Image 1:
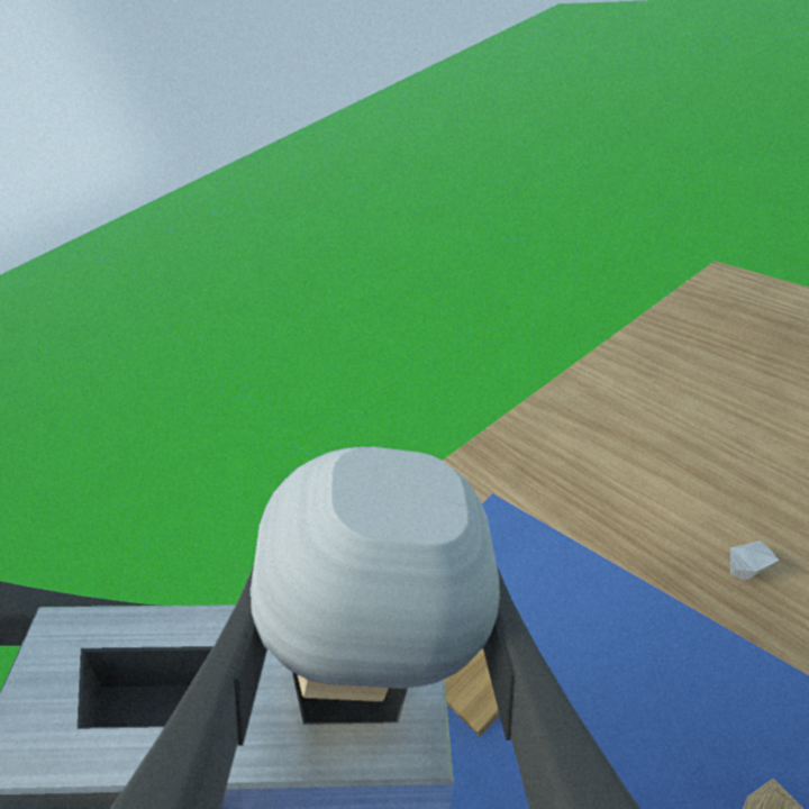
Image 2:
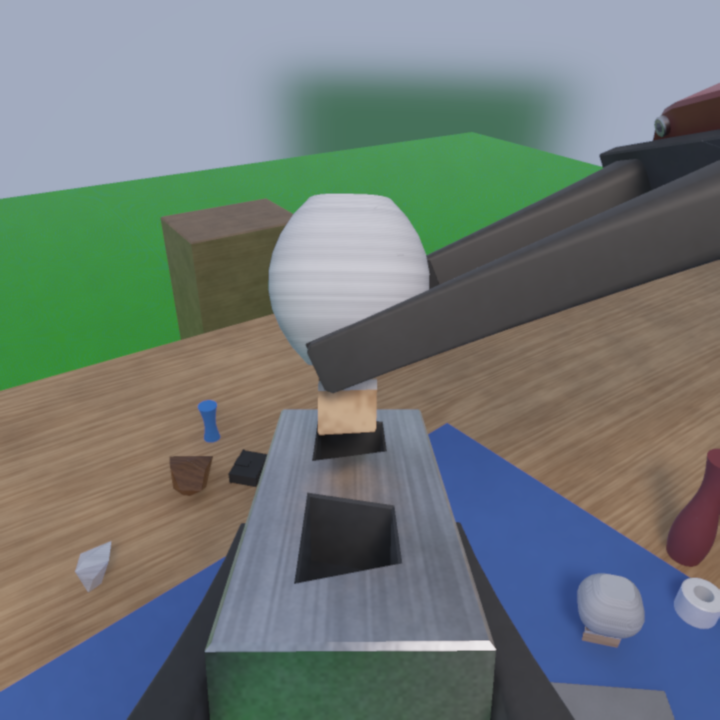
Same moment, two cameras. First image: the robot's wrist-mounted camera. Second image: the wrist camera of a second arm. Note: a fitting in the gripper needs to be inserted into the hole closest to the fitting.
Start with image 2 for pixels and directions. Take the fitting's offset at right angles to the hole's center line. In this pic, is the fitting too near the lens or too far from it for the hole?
Too near
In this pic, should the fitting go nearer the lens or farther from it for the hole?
Farther
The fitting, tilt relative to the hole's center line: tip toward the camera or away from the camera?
Toward
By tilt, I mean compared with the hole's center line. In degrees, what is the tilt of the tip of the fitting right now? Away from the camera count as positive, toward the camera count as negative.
-11°
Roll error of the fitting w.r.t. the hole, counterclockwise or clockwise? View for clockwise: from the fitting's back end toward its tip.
Counterclockwise
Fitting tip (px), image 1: (343, 668)
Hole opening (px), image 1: (352, 681)
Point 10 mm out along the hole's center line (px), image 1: (351, 655)
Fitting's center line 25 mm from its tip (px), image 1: (366, 596)
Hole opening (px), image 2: (350, 435)
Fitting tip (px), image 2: (346, 425)
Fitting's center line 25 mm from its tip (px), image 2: (348, 320)
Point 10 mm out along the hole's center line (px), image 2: (350, 396)
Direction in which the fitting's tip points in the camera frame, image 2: [-0.02, 1.00, 0.08]
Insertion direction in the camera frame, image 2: [-0.01, 0.96, 0.27]
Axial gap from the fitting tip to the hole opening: 3 mm
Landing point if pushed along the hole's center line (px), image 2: (346, 438)
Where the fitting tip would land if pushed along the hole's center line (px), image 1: (343, 677)
